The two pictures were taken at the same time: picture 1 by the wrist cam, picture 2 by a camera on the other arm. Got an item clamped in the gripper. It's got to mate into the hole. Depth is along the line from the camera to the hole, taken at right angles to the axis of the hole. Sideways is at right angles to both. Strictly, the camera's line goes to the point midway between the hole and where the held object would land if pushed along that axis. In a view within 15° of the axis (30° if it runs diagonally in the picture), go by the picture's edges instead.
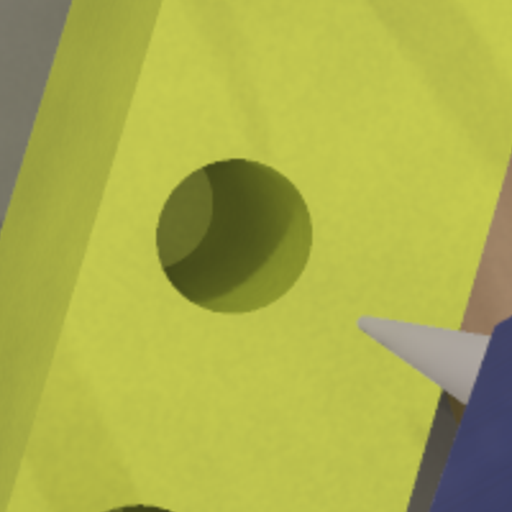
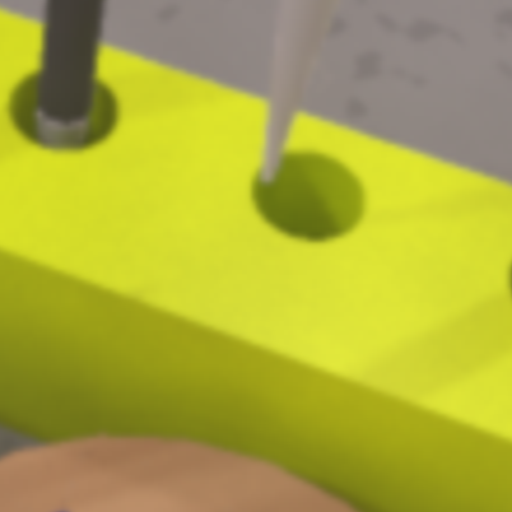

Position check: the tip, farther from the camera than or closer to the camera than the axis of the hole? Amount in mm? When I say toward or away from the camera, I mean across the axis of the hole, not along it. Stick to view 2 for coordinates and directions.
Closer, 9 mm

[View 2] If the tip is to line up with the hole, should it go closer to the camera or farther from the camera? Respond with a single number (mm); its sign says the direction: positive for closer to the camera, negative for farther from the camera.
-9

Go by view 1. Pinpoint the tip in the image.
[364, 323]

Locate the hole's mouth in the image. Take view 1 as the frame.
[235, 236]

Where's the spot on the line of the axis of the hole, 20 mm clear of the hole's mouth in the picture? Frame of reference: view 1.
[305, 261]

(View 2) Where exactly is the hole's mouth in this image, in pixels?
[308, 195]

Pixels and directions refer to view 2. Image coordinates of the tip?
[266, 177]

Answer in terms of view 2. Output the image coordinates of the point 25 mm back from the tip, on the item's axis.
[301, 27]

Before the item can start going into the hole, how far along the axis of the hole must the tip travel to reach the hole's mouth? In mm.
12 mm

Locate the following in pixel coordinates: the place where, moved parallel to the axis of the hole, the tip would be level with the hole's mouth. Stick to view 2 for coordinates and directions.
[252, 240]

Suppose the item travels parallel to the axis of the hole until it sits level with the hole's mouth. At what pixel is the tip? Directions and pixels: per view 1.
[321, 305]
